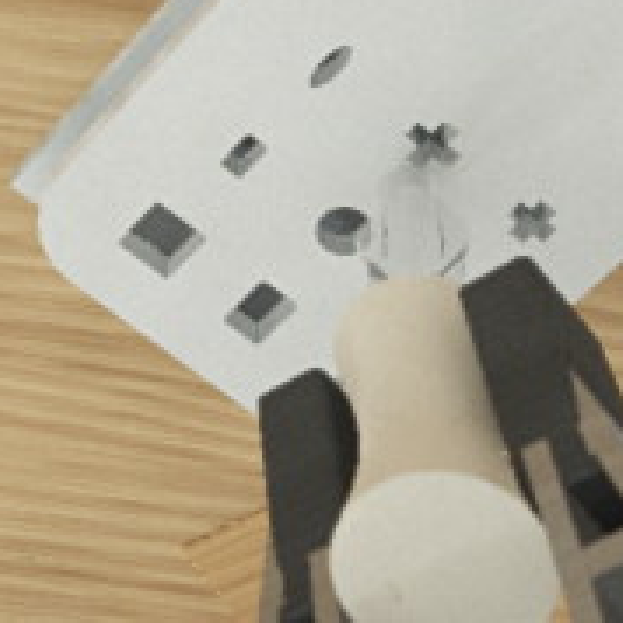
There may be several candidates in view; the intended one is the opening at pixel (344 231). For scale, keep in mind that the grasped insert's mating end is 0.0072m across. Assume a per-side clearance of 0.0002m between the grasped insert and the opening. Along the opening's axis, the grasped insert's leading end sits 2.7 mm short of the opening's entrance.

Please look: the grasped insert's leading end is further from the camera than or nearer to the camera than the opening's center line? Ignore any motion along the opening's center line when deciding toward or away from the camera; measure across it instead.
Nearer
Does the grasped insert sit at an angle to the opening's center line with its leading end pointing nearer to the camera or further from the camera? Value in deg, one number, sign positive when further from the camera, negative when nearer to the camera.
6.2
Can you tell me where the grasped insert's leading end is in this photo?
(408, 189)
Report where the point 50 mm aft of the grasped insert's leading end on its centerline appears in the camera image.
(432, 446)
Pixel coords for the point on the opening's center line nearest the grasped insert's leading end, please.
(345, 243)
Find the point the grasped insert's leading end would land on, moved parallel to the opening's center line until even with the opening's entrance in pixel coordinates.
(406, 177)
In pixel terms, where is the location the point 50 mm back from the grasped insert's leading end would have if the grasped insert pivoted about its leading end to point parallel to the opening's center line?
(471, 493)
